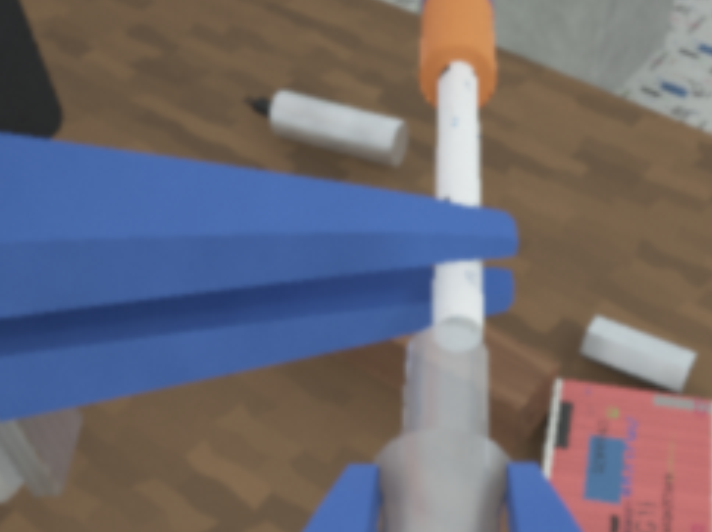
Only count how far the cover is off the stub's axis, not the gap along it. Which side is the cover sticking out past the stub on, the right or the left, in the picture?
left
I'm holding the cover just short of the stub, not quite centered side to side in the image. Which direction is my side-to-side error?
Leftward.
